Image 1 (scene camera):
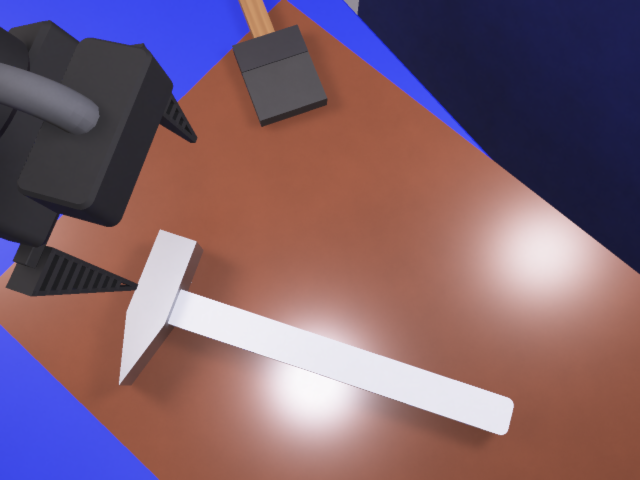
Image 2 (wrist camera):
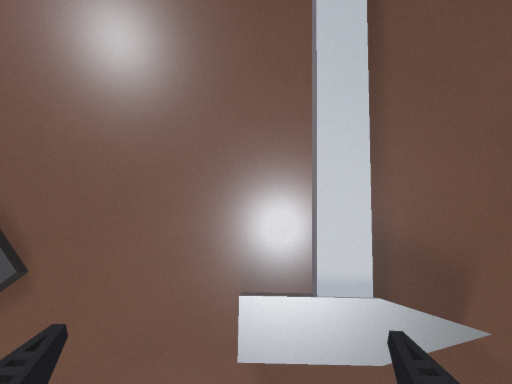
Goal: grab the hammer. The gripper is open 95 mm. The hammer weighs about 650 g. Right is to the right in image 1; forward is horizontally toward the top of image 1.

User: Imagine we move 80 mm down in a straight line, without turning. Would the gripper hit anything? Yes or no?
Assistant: Yes
